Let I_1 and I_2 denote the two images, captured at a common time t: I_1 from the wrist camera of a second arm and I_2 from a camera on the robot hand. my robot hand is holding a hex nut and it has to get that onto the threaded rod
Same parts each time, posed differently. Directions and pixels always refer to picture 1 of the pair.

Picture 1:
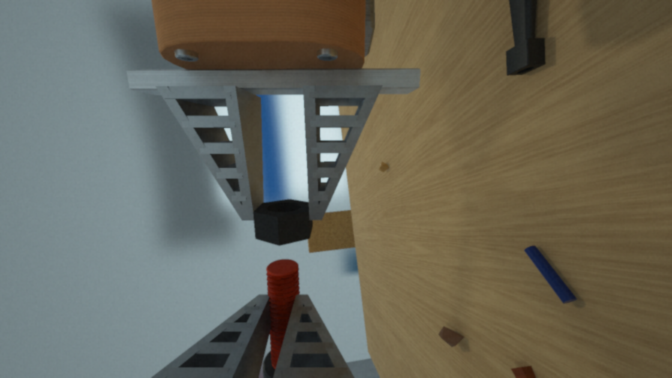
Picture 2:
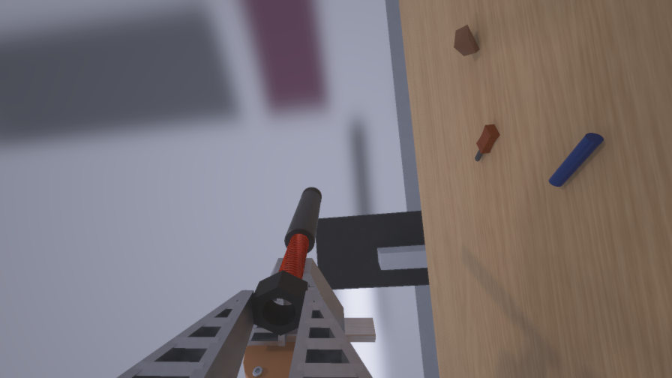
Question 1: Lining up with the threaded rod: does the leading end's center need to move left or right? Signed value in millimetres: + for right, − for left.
-2
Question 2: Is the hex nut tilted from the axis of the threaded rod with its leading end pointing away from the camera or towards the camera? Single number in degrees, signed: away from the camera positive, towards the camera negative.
2
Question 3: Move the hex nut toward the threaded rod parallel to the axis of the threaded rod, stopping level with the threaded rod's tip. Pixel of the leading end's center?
(286, 260)
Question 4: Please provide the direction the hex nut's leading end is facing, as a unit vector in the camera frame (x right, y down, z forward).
[0.00, 0.97, 0.22]
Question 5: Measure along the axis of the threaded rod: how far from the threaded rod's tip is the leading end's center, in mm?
11 mm

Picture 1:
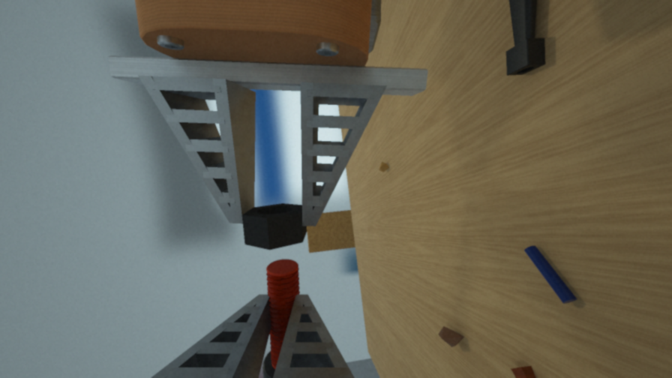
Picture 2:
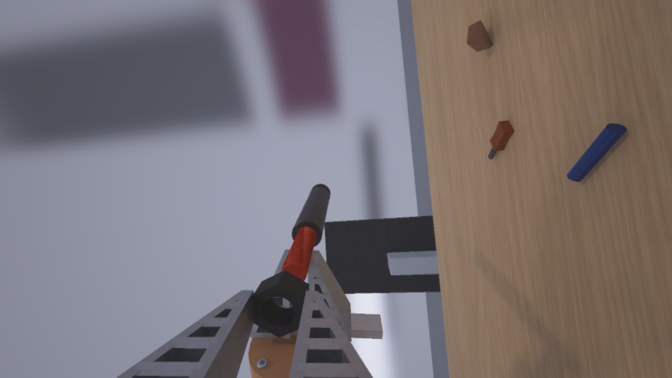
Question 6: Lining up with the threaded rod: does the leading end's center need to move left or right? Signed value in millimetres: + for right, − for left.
1
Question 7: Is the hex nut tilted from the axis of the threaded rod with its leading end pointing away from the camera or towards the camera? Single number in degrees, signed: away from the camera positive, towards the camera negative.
-3
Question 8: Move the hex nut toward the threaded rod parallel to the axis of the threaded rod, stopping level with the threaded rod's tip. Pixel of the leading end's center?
(279, 267)
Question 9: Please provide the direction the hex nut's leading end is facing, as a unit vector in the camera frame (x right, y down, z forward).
[0.04, 0.99, 0.15]
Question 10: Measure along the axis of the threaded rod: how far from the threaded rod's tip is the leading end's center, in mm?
11 mm

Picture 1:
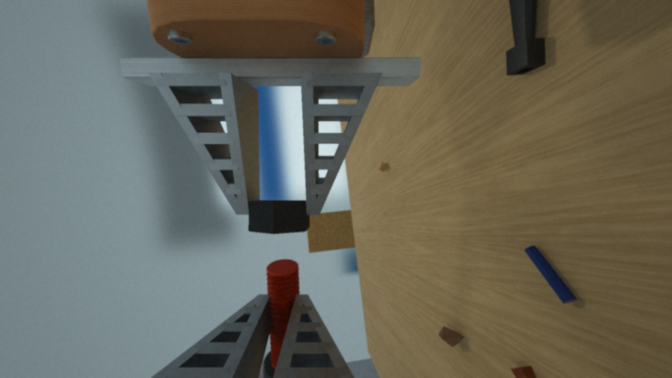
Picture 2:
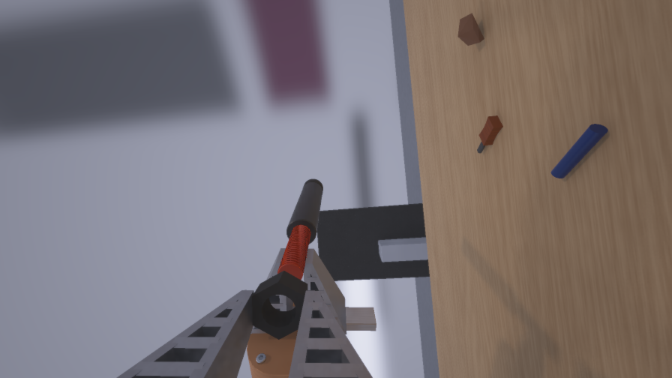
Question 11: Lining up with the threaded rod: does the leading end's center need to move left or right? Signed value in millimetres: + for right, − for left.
0
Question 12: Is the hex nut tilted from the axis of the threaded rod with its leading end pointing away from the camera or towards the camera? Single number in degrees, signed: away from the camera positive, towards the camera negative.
-12
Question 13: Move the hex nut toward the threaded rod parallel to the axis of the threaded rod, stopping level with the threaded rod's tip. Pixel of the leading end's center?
(282, 266)
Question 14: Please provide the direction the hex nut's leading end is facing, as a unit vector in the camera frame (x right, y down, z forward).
[0.00, 1.00, -0.03]
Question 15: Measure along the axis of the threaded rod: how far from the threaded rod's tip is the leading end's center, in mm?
14 mm

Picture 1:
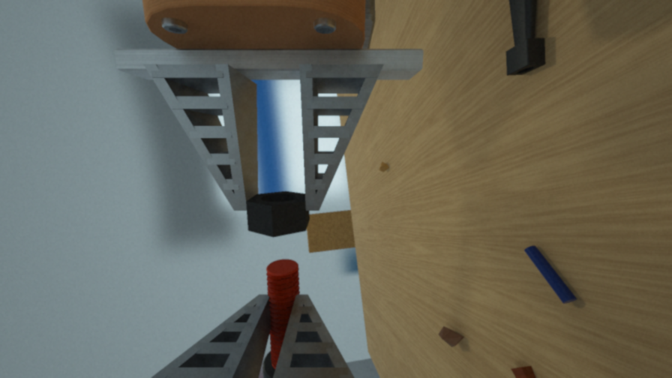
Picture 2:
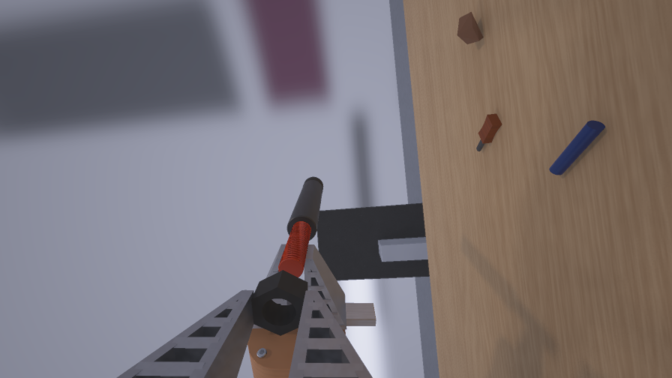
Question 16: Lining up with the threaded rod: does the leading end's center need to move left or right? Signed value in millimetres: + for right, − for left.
0
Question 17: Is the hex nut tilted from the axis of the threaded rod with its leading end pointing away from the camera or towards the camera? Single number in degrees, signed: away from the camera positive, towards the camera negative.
0
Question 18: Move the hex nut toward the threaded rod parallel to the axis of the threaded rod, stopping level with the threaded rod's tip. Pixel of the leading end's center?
(282, 266)
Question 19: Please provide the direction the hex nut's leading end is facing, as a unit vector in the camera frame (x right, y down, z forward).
[0.00, 0.98, 0.19]
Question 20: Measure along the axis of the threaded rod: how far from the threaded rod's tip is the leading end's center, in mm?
15 mm

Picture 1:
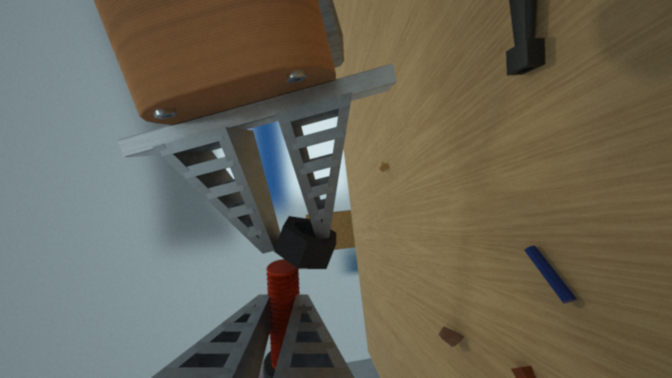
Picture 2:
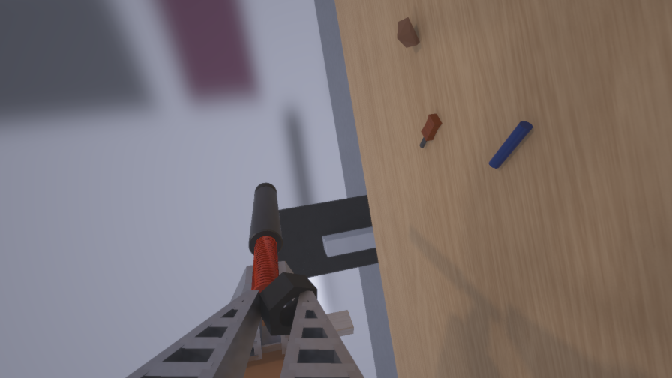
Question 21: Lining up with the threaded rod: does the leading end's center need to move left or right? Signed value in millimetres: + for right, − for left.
-7
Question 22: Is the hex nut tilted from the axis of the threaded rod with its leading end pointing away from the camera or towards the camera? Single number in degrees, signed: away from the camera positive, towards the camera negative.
4
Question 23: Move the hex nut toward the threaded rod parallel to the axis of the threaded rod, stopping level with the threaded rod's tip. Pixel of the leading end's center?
(302, 263)
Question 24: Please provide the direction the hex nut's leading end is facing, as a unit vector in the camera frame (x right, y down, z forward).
[-0.34, 0.92, 0.19]
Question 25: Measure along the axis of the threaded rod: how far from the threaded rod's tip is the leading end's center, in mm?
4 mm
